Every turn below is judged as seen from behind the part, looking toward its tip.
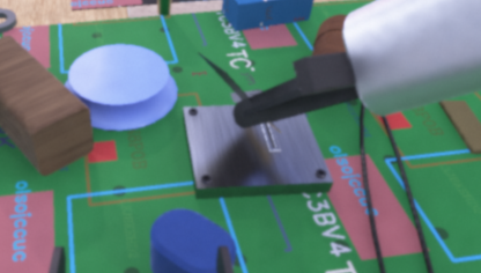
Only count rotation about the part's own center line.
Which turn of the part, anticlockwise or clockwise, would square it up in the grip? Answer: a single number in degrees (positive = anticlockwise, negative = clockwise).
19

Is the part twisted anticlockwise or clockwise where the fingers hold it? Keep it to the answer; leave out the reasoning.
clockwise
